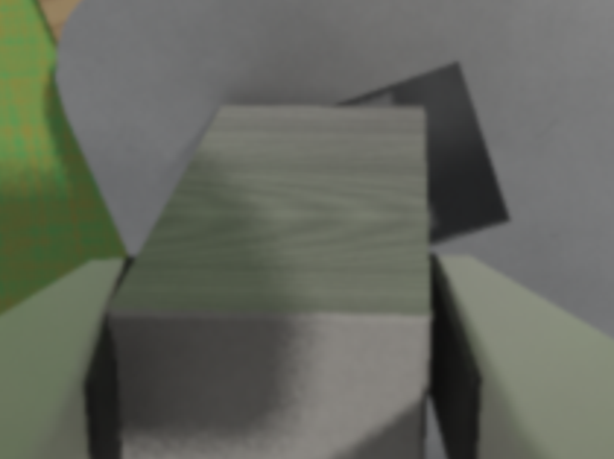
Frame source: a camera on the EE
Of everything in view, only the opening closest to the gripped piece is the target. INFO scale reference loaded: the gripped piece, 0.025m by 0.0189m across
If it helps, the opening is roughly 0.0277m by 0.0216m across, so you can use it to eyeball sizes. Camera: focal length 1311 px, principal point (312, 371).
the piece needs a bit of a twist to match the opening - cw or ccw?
ccw
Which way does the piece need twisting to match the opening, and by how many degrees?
Counterclockwise, 20.3°
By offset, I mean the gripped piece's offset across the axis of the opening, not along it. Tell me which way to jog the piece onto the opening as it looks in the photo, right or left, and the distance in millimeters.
Right, 7.2 millimeters
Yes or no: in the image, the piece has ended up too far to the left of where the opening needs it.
Yes
